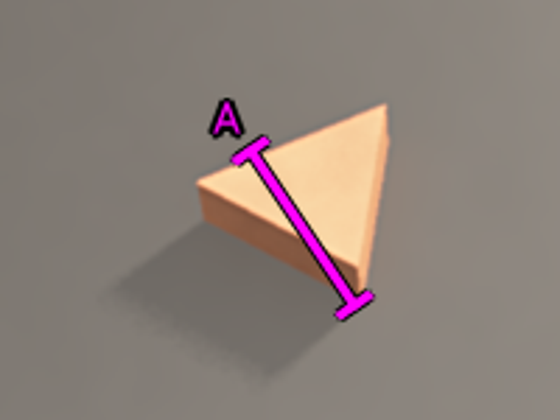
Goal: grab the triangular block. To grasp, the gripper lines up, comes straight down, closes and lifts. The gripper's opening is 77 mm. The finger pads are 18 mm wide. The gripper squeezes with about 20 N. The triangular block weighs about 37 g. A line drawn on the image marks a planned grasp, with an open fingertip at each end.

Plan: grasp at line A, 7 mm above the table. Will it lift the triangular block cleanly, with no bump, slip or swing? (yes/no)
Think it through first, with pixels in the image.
Open fingertips: (250, 150) and (354, 305)
Way in: clear.
The fingers overlap it by 13 mm from their tips.
Width at the pads: 58 mm
Once gripped, the pads press on it head-on.
Weight: about 37 g
Center of mass: (315, 202), 11 mm horizontally from the middle of where it's gripped
The pads can hold that.
Answer: yes
